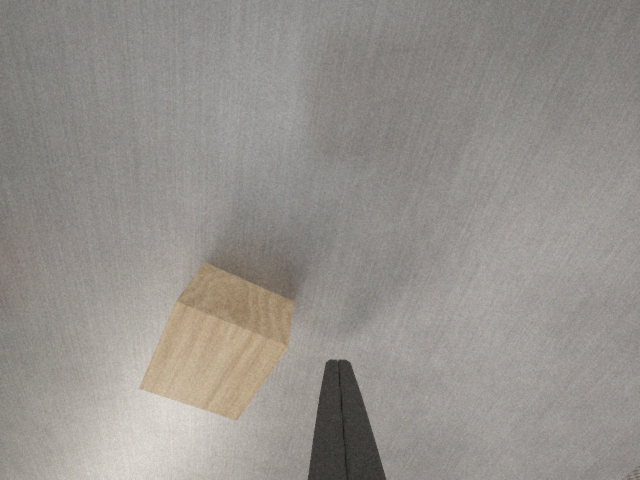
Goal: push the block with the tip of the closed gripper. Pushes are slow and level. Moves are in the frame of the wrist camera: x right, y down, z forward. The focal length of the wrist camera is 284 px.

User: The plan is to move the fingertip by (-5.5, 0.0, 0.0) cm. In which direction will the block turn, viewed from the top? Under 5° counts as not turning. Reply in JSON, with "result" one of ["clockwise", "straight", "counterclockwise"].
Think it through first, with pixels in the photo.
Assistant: The push goes from (337, 362) to (205, 363).
In the photo, it goes mostly left.
The center of mass is at (220, 342). Projected to the push's height, it's at (223, 335).
The push's line passes below the center of mass.
Pushing left, below the center of mass, turns it clockwise.
Answer: {"result": "clockwise"}
